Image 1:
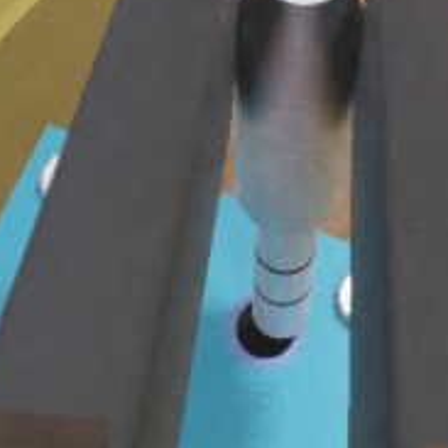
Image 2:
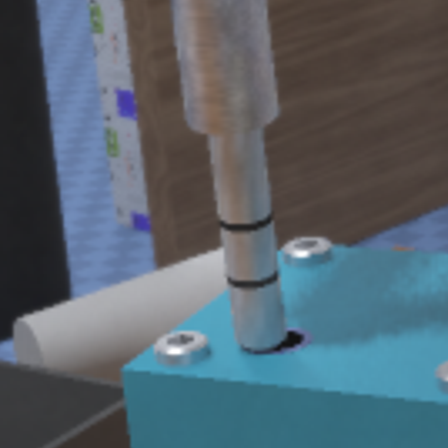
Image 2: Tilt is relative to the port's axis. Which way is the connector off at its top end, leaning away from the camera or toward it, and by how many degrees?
Toward the camera, 7.8°
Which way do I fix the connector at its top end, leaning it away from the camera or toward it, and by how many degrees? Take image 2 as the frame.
Away from the camera, 7.8°
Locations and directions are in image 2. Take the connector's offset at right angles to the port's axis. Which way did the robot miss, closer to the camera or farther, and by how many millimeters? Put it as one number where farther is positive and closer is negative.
-1.2 mm
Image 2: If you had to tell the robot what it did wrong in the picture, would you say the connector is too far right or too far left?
I'd say it's too far left.
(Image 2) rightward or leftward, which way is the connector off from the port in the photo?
leftward
